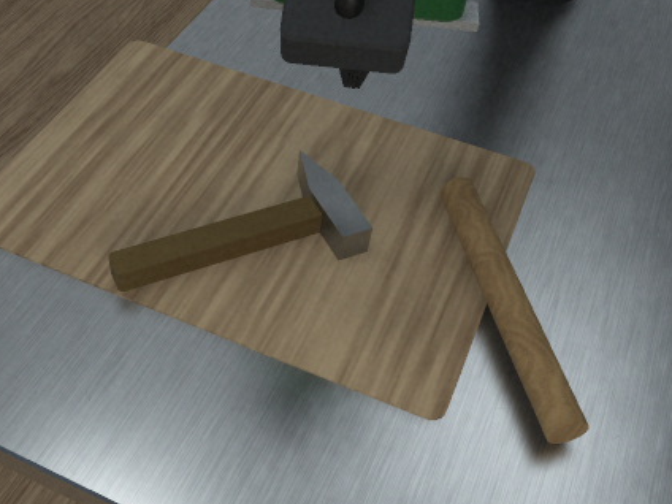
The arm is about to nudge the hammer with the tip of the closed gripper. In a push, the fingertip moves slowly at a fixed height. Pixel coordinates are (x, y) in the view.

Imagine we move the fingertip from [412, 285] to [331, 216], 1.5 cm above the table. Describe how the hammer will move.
It slides along with almost no turn.
